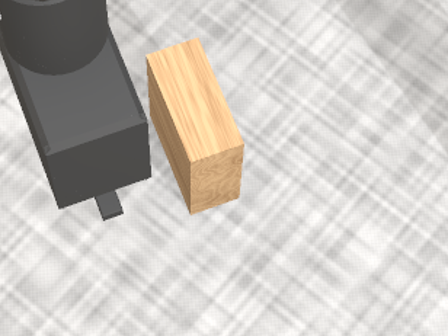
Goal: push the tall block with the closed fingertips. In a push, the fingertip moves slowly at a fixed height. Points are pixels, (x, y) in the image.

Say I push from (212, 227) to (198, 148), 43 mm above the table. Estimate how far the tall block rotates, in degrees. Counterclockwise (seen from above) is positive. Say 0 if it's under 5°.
0
